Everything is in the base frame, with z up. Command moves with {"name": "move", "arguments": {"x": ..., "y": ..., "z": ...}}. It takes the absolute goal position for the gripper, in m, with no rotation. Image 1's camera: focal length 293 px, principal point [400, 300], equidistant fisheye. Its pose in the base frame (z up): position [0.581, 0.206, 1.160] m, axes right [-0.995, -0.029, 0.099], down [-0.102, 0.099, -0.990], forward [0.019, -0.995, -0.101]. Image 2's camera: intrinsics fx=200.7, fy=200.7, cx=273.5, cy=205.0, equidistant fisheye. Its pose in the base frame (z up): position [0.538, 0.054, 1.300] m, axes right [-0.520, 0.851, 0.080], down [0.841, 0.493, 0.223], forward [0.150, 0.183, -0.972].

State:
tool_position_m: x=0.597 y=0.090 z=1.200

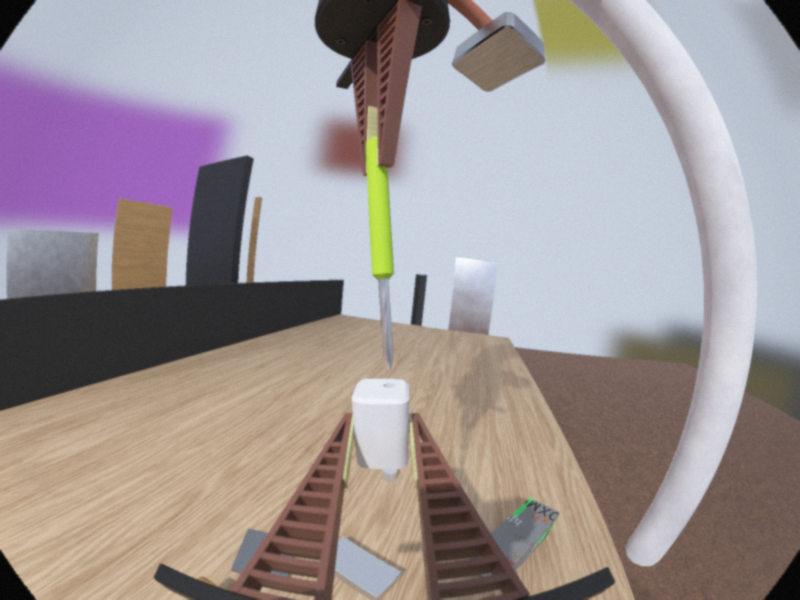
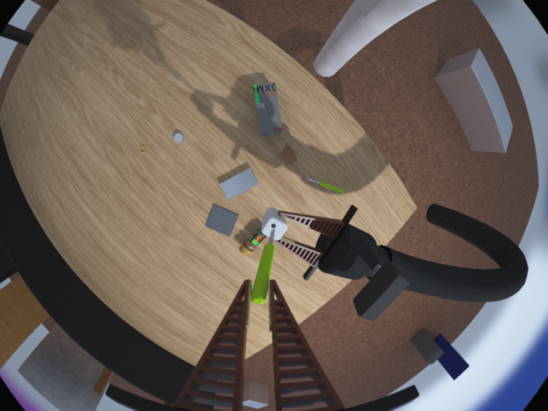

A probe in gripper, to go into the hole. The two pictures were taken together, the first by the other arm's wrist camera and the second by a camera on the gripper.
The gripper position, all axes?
x=0.597 y=0.090 z=1.200
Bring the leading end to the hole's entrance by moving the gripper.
{"name": "move", "arguments": {"x": 0.597, "y": 0.090, "z": 1.194}}
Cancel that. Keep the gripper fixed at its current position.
{"name": "move", "arguments": {"x": 0.597, "y": 0.090, "z": 1.200}}
